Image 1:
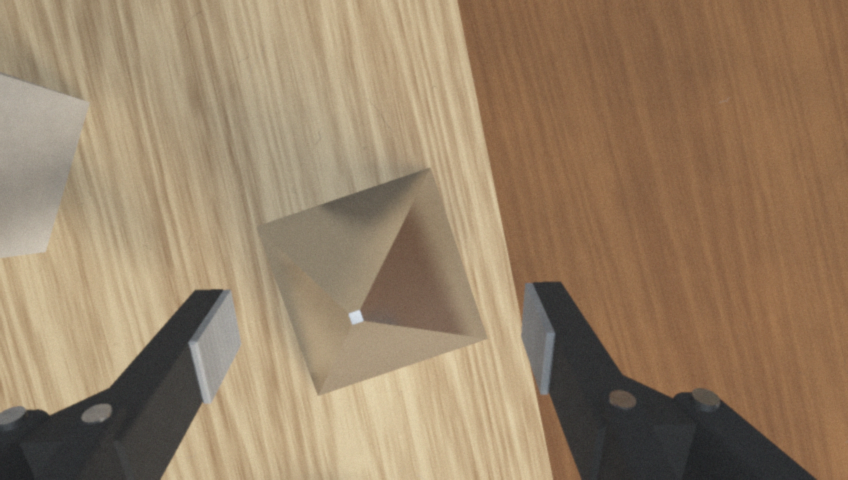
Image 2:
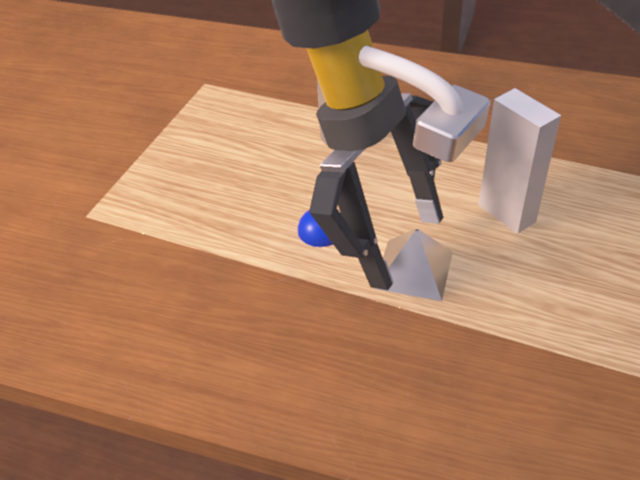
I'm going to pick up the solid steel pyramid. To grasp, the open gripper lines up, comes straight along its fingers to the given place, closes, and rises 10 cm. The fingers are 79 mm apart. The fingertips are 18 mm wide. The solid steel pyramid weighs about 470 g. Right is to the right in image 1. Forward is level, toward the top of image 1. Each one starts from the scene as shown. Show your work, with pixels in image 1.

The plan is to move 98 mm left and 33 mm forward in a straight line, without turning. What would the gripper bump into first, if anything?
Path of the gripper's tip: (380, 313) to (14, 192)
Height above the table: 25 mm to 25 mm
After 27 mm, a finger hits the solid steel pyramid at (433, 307).
Answer: The solid steel pyramid

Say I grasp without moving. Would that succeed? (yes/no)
Open fingertips: (236, 317) and (522, 310)
Their height above the table: 25 mm
Way in: clear.
The fingers overlap it by 20 mm from their tips.
They meet a corner or a slope.
That's too steep for friction to hold.
Answer: no
